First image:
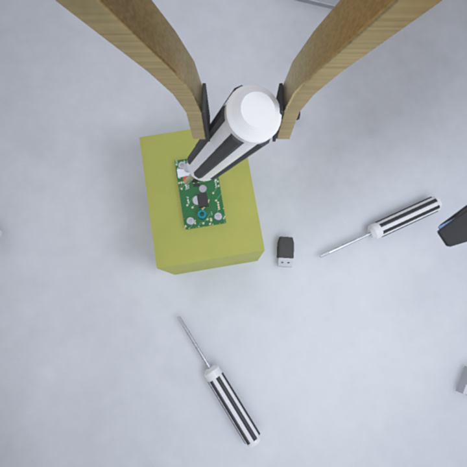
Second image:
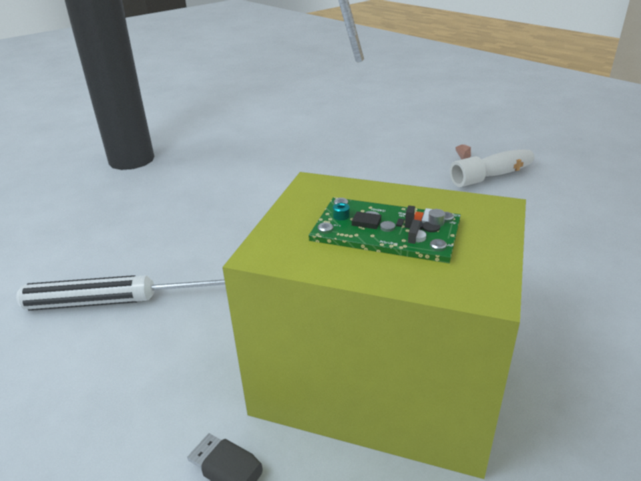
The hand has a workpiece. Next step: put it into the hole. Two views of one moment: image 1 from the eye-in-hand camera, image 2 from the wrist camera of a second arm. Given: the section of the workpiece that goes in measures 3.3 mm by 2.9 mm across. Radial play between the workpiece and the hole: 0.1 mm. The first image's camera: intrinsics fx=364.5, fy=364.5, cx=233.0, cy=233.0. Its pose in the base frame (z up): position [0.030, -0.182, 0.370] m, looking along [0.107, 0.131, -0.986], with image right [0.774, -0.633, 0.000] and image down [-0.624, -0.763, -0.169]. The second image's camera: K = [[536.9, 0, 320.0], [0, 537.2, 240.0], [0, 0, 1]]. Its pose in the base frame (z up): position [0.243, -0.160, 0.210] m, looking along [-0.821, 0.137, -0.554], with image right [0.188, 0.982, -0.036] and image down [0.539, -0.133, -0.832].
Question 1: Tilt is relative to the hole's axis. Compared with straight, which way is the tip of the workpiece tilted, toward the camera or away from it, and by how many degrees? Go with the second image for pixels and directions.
Away from the camera, 10°
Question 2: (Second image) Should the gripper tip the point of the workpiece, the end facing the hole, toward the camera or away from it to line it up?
Toward the camera
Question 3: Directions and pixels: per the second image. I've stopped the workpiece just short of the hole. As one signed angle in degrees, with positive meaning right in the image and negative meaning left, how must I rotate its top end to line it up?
15°
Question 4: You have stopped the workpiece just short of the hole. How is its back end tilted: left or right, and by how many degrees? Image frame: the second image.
Left, 15°
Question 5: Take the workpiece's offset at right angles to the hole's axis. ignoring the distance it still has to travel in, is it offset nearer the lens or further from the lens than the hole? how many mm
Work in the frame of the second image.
further from the lens, 1.4 mm
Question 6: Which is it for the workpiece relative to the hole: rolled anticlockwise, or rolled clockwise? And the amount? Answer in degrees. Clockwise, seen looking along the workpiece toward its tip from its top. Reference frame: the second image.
Hard to tell from this view: somewhere between 2 degrees clockwise and 49 degrees anticlockwise. A closer look or another angle would help.
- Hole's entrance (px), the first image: (201,214)
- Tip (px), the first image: (186,182)
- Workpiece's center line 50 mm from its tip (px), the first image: (200,168)
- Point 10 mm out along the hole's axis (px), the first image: (200,211)
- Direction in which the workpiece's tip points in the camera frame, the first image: [-0.26, 0.00, 0.97]
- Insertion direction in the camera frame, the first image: [0.00, 0.17, 0.99]
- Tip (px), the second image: (360,60)
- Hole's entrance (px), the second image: (341,206)
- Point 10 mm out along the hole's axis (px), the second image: (340,185)
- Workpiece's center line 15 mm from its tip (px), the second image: (349,20)
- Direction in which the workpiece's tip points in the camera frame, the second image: [0.30, 0.70, 0.65]
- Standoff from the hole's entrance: 59.9 mm
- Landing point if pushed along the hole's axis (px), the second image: (359,204)
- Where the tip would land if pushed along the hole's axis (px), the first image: (195,206)
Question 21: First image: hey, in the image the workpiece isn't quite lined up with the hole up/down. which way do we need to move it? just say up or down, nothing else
down
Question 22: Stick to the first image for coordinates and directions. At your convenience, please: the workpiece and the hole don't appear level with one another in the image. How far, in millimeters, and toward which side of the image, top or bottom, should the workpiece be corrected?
Toward the bottom, 6.3 mm
